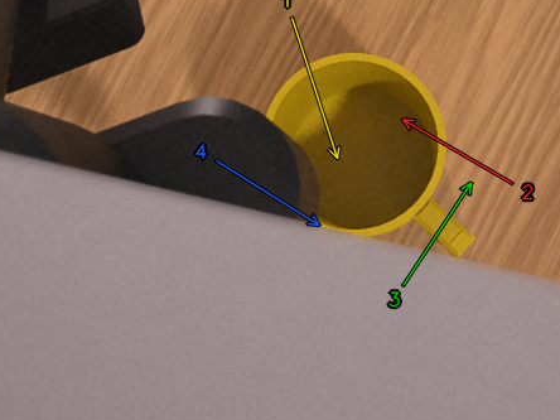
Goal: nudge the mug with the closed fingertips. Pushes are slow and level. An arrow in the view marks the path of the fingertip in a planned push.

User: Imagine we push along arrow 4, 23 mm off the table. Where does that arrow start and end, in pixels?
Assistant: From (216, 160) to (318, 225)

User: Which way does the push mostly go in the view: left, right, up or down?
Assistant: right

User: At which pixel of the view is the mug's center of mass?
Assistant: (368, 162)

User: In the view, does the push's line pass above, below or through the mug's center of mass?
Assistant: Below it

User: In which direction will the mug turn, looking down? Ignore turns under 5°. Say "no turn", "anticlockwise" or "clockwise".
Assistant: anticlockwise
